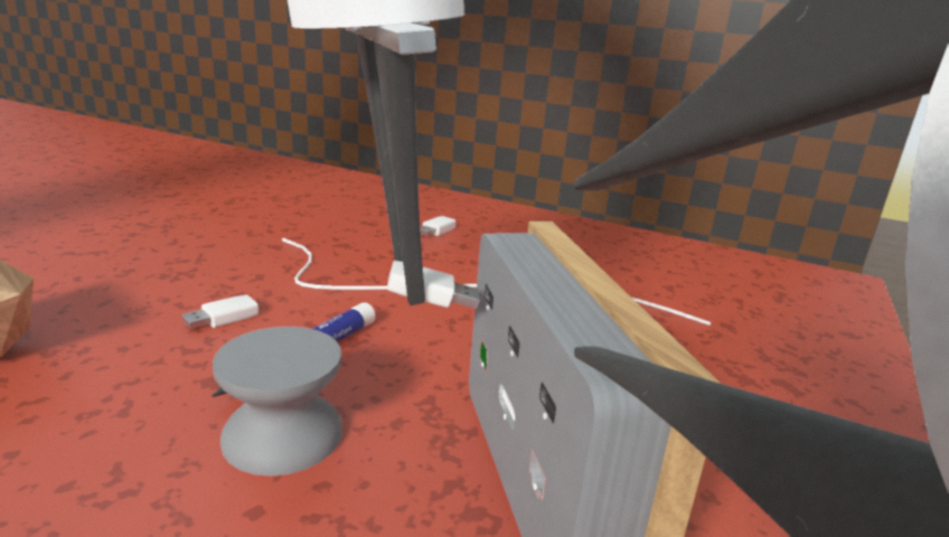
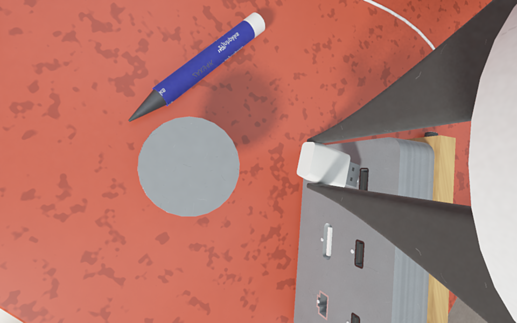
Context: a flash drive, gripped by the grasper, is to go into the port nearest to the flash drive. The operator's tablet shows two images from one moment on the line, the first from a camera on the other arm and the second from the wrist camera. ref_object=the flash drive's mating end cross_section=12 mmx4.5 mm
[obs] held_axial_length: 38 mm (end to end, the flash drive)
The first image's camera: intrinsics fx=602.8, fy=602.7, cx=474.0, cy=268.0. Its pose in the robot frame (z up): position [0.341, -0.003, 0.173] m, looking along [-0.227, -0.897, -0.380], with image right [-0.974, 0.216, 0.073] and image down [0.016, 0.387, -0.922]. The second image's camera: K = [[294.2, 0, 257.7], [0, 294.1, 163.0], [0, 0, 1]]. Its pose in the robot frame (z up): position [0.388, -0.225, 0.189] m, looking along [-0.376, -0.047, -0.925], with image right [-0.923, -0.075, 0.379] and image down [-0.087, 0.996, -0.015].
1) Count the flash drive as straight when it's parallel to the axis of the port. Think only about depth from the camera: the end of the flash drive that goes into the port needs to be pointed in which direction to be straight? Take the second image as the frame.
Toward the camera
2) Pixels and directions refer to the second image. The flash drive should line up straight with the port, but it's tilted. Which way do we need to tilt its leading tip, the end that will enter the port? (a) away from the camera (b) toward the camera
b
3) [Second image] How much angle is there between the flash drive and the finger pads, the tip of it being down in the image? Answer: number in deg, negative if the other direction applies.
13
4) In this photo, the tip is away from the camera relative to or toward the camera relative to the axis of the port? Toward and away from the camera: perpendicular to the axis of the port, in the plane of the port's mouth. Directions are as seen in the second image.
Away
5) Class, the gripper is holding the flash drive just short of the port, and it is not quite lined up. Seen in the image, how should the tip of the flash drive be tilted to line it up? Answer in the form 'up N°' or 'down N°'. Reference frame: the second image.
up 9°
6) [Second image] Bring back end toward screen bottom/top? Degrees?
Toward screen bottom, 9°
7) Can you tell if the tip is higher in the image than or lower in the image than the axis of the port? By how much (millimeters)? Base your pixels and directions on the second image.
Higher, 2.2 mm
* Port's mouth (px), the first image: (488, 296)
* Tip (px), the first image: (477, 298)
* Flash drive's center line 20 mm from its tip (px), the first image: (433, 286)
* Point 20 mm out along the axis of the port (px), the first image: (442, 297)
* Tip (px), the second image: (354, 176)
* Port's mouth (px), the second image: (363, 181)
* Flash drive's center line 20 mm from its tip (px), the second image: (331, 167)
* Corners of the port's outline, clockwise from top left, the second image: (361, 169), (367, 169), (366, 193), (359, 192)
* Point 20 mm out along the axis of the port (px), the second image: (332, 178)
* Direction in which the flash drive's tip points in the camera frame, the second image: [0.78, 0.23, 0.58]
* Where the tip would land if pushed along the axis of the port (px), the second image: (361, 176)
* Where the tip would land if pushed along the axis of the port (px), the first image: (487, 298)
